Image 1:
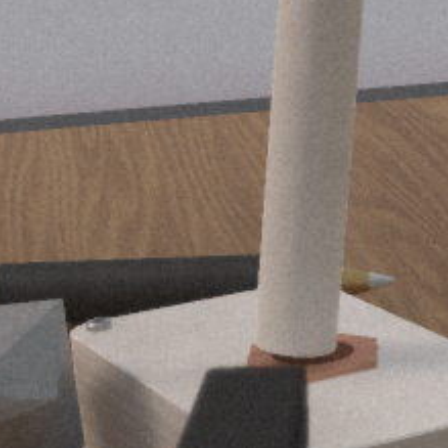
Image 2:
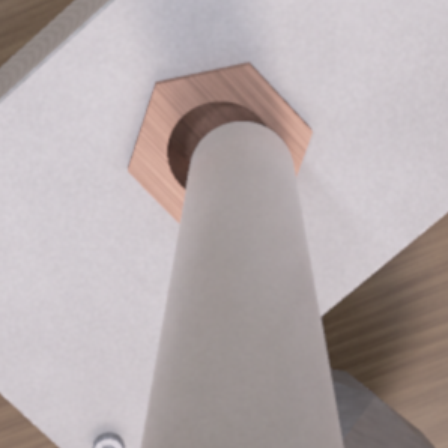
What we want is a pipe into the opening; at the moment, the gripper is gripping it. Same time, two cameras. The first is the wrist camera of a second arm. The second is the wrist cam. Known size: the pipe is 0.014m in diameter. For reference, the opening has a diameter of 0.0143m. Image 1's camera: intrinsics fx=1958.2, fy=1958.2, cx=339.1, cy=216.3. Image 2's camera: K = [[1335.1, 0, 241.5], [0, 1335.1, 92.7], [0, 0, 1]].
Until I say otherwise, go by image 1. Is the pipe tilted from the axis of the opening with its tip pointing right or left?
left

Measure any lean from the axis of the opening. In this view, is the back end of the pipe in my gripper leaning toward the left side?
No

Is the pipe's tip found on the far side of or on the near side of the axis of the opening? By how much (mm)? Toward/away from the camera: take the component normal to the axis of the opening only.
near side, 2 mm

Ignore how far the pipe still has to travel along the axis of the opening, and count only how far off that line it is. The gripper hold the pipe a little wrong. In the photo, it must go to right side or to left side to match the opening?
Right side

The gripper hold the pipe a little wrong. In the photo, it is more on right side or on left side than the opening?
Left side

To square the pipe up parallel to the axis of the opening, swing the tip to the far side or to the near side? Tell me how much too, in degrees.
far side, 1°
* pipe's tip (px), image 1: [295, 344]
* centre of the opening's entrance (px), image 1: [312, 351]
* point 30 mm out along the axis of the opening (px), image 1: [302, 182]
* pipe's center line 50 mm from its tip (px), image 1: [317, 55]
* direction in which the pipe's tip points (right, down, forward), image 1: [-0.08, 0.97, 0.21]
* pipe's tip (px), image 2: [242, 172]
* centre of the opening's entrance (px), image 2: [220, 152]
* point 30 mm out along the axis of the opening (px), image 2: [229, 239]
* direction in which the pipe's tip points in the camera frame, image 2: [0.00, -0.16, 0.99]
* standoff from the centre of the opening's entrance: 2 mm
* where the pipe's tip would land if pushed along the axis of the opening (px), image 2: [241, 167]
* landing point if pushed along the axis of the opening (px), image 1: [295, 356]

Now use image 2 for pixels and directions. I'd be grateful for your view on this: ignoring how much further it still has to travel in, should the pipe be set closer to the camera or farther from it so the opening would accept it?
closer

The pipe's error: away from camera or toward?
Away from the camera.
